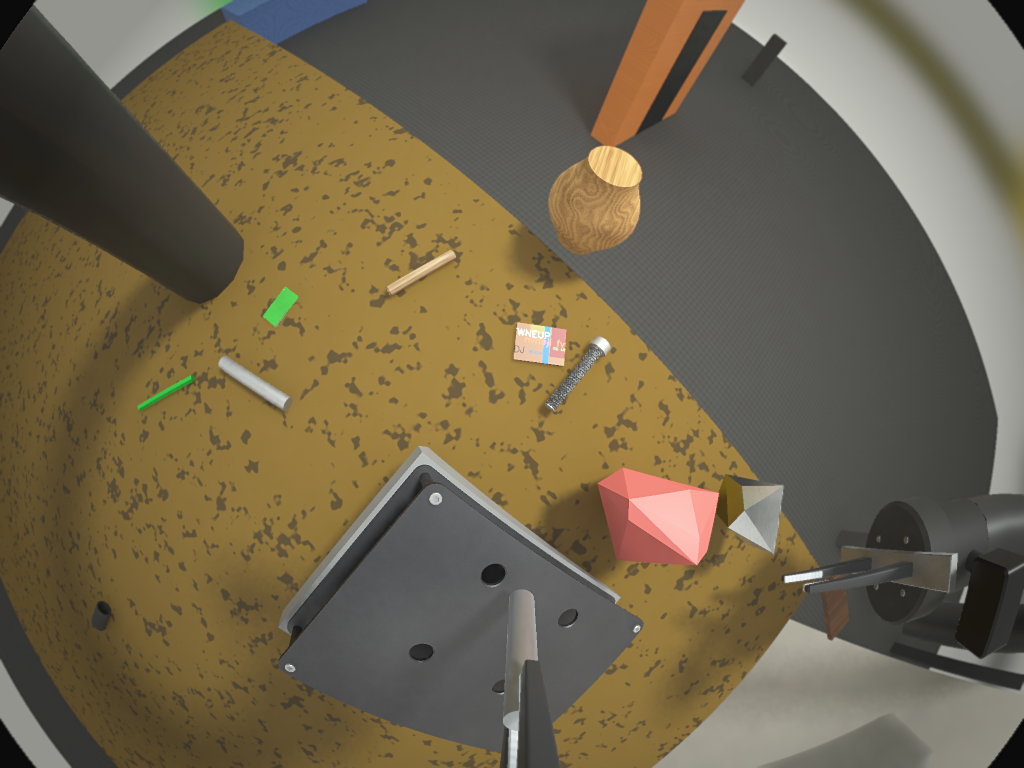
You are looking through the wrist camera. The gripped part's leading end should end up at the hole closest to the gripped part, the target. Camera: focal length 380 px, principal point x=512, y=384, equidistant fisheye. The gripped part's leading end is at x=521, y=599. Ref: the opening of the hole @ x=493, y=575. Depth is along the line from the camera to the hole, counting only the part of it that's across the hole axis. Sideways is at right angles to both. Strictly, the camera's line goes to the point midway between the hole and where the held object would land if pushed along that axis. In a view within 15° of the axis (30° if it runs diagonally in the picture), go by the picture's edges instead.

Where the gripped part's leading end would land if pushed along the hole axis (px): x=511, y=586
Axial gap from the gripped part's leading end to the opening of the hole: 11 mm
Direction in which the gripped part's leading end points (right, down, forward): [0.02, -0.02, 1.00]
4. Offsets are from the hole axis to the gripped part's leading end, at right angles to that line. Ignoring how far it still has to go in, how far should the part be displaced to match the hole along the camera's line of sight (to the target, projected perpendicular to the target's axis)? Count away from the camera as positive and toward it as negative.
-10 mm
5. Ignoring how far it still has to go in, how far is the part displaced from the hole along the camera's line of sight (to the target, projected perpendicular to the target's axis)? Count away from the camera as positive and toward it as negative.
+10 mm
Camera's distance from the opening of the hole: 15.8 cm
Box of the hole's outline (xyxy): [481, 564, 505, 586]
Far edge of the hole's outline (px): x=499, y=583
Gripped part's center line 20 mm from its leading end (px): x=521, y=629
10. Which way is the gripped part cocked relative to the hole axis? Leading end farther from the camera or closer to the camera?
Farther
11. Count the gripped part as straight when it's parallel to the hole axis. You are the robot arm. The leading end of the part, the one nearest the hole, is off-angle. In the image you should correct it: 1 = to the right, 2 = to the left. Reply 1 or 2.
2
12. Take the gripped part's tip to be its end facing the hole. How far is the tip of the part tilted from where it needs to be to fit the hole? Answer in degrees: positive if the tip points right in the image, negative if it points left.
+19°
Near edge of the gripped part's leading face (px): x=516, y=590
